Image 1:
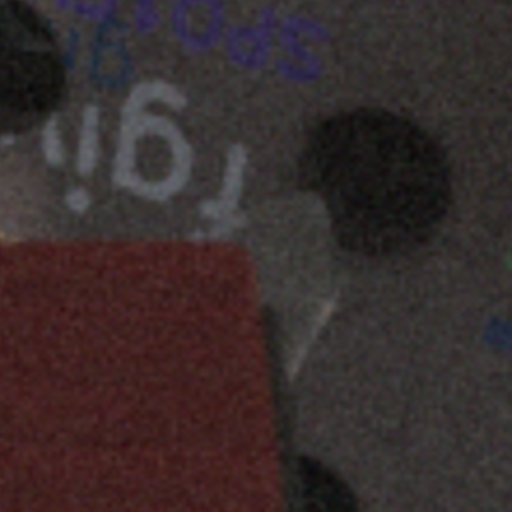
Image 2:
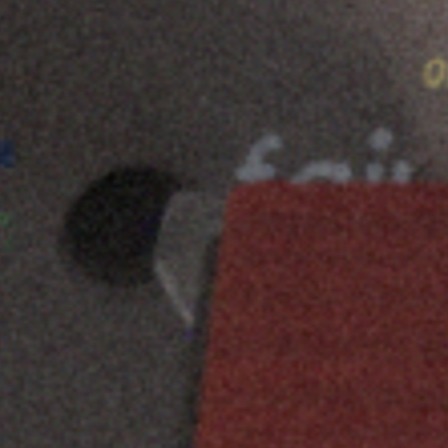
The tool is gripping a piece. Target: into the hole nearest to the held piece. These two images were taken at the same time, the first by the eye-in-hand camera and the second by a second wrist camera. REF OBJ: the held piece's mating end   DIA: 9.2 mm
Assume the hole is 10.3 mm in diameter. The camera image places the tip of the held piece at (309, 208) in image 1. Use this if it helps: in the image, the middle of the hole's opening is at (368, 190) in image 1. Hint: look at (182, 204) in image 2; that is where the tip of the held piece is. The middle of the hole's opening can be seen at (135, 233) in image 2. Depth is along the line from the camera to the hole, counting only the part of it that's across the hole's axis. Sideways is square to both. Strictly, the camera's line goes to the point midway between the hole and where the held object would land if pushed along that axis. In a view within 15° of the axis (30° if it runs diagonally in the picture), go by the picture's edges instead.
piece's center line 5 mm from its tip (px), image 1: (286, 245)
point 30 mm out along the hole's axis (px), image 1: (215, 421)
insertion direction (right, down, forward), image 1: [0.36, -0.57, 0.73]
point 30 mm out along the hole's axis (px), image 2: (263, 442)
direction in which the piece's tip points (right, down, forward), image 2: [-0.37, -0.54, 0.75]
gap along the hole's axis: 0.2 mm
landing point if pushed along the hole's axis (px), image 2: (181, 203)
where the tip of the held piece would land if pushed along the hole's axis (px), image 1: (310, 207)
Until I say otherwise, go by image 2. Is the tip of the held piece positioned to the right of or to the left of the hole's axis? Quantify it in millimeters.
right, 4.2 mm
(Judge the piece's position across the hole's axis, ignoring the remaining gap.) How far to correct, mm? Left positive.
4.2 mm
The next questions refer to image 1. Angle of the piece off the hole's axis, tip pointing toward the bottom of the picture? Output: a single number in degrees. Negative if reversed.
-2
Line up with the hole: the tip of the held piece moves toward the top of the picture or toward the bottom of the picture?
up
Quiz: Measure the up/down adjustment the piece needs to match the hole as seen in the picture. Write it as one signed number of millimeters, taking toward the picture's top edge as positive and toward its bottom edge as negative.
+1.8 mm
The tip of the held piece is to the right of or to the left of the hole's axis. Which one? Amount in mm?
left, 3.7 mm
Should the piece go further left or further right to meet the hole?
right
